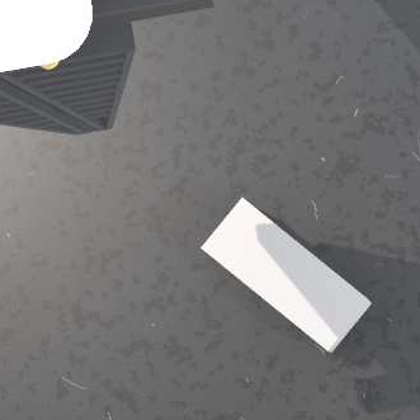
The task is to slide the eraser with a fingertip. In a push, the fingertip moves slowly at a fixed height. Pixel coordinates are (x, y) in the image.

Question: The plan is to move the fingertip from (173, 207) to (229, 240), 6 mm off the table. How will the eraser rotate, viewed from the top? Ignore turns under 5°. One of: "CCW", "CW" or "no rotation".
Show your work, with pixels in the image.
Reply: In the image, it goes mostly right.
The center of mass is at (287, 276).
The push's line passes through the center of mass.
Pushing right, through the center of mass, slides it with almost no turn.
Answer: no rotation
